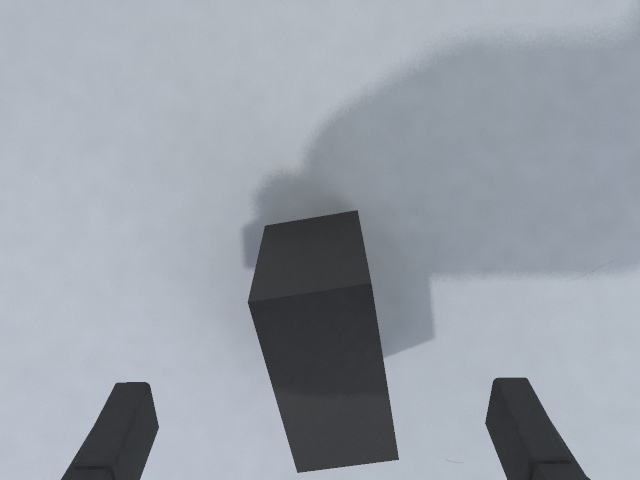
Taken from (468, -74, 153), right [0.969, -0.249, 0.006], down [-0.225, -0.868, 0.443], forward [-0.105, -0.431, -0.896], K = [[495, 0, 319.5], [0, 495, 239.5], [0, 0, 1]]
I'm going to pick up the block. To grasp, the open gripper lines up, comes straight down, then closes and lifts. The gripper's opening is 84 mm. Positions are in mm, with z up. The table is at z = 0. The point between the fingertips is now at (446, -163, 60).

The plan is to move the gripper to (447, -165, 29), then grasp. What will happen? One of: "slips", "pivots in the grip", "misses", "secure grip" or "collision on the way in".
secure grip

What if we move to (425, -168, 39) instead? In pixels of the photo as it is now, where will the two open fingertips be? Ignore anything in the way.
(116, 379) and (398, 375)
